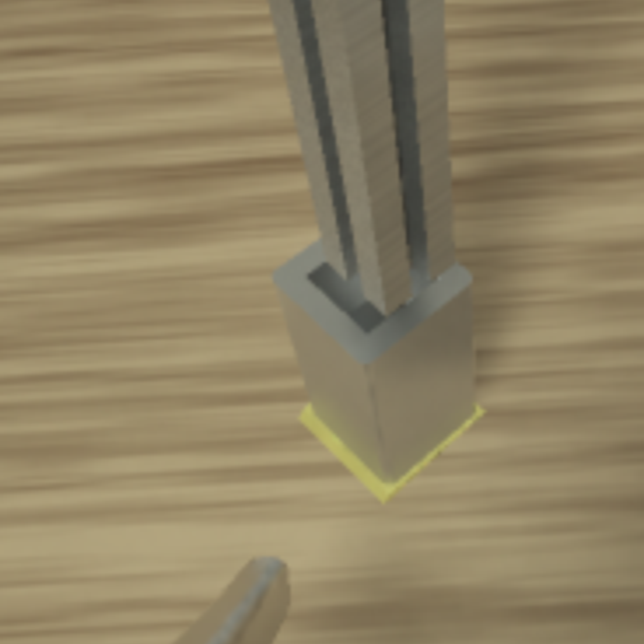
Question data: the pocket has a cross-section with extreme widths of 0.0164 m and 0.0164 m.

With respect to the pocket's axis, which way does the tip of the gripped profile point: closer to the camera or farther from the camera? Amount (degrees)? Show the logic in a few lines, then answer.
Tip at [390, 262]
50 mm back along its center line: [359, 30]
If it were straight, that would be at [358, 30]
The difference has a component of 0.8 px closer to the camera
At about 5.67 px/mm, that's 0.8 / 5.67 = 0.1 mm
Its rear end leans asin(0.1 / 50) = 0° that way
Answer: 0°
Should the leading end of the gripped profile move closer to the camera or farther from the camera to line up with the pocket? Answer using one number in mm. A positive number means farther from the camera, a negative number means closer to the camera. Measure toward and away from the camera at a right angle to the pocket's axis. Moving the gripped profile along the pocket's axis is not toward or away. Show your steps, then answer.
Tip at [390, 262], pocket at [372, 277]
Gap along the axis ≈ 9.2 mm
Pushed straight in, it lands at [394, 293]
Its miss has a component of 19.4 px closer to the camera
Scale that way ≈ 4.77 px/mm
Offset = 19.4 / 4.77 = 4.1 mm
Answer: 4.1
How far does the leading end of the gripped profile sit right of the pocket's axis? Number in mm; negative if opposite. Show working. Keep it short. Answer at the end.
Tip at [390, 262], pocket at [372, 277]
Gap along the axis ≈ 9.2 mm
Pushed straight in, it lands at [394, 293]
Its miss has a component of 20.0 px right
Scale that way ≈ 5.82 px/mm
Offset = 20.0 / 5.82 = 3.4 mm
Answer: 3.4
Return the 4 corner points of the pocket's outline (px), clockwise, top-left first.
[305, 276], [376, 223], [439, 278], [367, 334]
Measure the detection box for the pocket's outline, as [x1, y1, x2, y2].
[305, 223, 439, 334]
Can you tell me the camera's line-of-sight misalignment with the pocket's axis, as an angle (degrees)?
35°
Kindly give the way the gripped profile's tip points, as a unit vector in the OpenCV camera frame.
[-0.03, 0.51, 0.86]
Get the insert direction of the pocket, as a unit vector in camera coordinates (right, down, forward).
[-0.03, 0.51, 0.86]
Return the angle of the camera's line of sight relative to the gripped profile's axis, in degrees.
35°
